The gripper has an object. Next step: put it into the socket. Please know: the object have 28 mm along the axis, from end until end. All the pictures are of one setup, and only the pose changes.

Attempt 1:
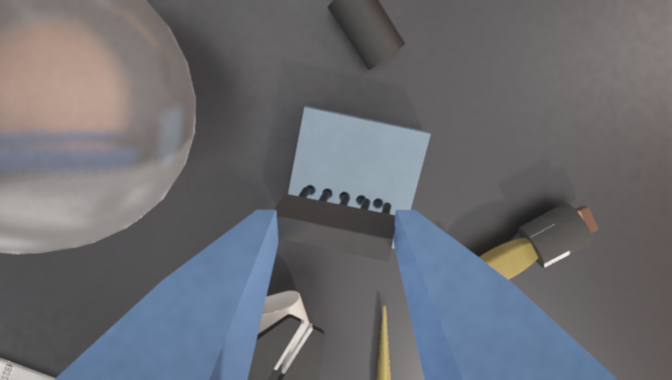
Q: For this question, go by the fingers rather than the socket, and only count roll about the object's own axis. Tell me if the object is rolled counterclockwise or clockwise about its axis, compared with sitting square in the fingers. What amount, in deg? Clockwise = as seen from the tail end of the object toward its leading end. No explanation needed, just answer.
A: Clockwise, 5 degrees

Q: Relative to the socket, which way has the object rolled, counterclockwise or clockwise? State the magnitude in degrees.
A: Counterclockwise, 5 degrees

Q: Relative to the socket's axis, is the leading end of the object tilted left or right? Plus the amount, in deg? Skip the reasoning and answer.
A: Right, 15 degrees

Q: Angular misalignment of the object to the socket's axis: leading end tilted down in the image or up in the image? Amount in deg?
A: Up, 14 degrees

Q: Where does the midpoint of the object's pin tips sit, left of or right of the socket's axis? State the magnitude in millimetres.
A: Left, 1 mm

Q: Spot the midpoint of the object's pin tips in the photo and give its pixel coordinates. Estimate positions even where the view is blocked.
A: [346, 197]

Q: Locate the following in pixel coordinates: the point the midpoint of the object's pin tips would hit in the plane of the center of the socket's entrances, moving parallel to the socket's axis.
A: [342, 181]

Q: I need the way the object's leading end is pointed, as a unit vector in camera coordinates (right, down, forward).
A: [0.23, -0.47, 0.85]

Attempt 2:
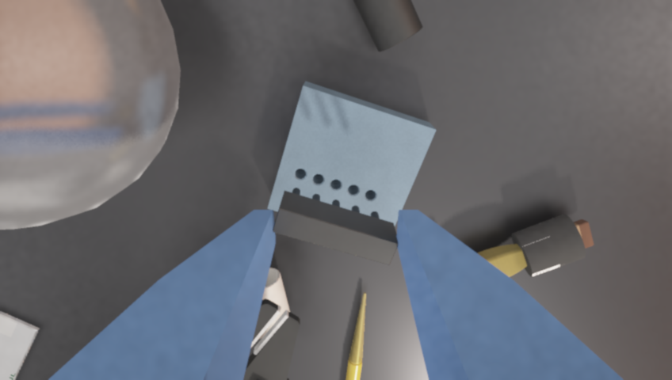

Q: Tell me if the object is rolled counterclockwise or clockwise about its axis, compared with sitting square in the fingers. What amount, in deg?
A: Clockwise, 18 degrees

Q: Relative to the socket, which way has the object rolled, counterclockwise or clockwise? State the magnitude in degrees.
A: 0 degrees

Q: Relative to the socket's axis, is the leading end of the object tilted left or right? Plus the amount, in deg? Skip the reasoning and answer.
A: 0 degrees

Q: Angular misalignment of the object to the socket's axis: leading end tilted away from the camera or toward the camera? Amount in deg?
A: 0 degrees

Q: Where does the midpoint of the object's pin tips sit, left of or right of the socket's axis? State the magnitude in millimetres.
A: 0 mm

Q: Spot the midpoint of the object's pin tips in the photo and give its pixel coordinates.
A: [335, 203]

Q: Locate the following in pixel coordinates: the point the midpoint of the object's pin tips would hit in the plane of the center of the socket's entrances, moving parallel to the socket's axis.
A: [335, 185]

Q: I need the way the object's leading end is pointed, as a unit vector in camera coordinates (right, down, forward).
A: [0.00, -0.38, 0.92]

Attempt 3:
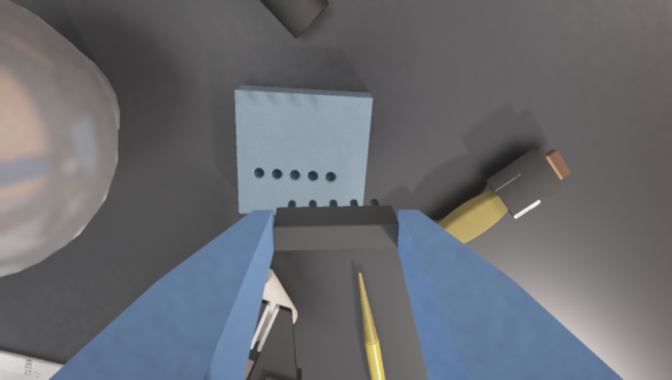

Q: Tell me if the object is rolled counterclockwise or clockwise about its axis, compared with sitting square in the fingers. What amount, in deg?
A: 0 degrees

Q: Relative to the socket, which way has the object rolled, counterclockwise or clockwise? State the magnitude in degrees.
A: Counterclockwise, 3 degrees

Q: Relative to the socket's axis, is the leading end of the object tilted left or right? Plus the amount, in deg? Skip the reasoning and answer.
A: Left, 3 degrees

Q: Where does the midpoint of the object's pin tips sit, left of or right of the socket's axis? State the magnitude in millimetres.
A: Right, 17 mm

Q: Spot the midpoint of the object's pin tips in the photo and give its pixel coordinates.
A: [333, 203]

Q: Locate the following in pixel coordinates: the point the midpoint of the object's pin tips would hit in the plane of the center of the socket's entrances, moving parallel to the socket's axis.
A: [333, 179]

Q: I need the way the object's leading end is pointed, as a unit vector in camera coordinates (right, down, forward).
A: [-0.04, -0.39, 0.92]

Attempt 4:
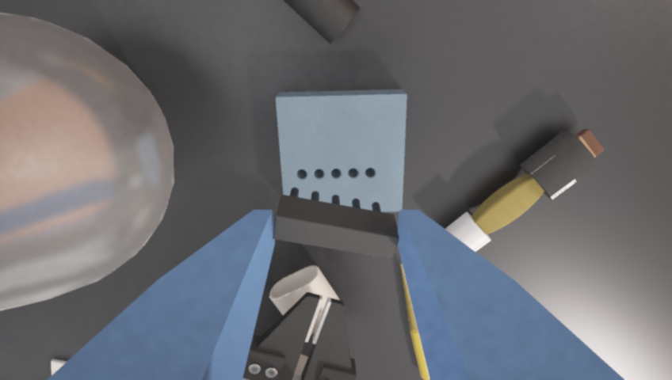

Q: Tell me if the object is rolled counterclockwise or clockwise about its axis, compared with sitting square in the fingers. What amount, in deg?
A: Clockwise, 12 degrees

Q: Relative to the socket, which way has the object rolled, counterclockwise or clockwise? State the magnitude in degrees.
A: Clockwise, 13 degrees

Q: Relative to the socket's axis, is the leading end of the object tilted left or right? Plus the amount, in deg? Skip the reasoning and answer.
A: 0 degrees

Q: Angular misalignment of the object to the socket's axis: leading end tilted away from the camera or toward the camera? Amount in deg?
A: Toward, 5 degrees

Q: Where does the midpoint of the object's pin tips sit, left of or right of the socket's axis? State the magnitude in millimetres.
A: 0 mm

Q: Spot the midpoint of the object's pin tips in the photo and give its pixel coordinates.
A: [335, 198]

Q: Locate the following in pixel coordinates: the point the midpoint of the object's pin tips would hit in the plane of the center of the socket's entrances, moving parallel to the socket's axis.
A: [335, 169]

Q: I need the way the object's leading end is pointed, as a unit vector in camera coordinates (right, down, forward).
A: [-0.01, -0.46, 0.89]

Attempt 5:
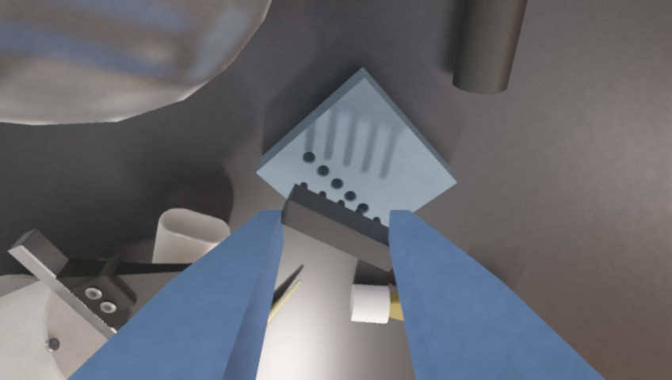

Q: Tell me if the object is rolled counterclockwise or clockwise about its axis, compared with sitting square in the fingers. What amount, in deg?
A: Clockwise, 27 degrees

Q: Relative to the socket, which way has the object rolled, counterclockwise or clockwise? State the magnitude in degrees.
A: Counterclockwise, 20 degrees

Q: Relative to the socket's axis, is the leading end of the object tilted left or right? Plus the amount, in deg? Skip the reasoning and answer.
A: Left, 1 degree

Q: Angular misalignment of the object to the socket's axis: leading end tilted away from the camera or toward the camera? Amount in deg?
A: Away, 10 degrees

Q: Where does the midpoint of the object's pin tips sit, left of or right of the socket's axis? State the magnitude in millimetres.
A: Right, 2 mm

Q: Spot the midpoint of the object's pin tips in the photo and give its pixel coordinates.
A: [340, 203]

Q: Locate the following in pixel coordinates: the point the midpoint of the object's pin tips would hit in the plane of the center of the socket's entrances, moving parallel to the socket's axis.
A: [340, 192]

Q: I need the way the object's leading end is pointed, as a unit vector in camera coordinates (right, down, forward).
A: [0.00, -0.38, 0.92]
